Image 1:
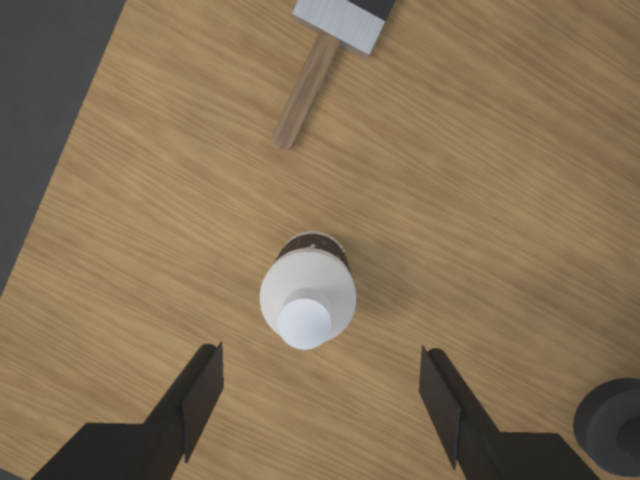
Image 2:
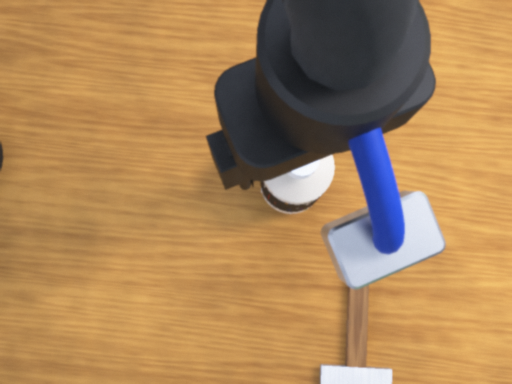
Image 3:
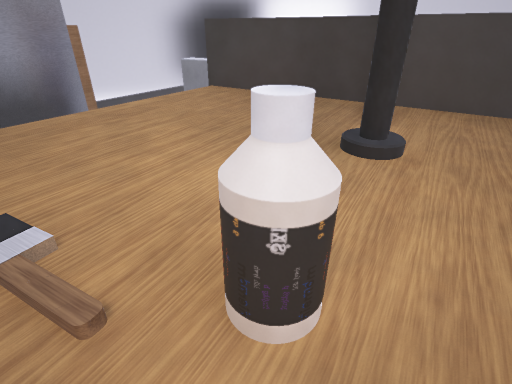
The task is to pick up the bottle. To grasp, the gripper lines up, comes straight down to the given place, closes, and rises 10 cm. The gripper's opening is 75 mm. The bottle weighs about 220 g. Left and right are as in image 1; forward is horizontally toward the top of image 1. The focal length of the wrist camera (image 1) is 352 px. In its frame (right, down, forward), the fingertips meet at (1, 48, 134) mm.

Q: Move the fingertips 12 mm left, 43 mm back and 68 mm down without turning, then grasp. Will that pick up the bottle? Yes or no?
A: No

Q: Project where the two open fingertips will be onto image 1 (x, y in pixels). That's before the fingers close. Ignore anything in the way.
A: (238, 371) and (365, 374)

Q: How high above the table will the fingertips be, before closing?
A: 112 mm

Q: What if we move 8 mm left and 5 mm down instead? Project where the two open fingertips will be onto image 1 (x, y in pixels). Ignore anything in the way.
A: (207, 357) and (396, 361)
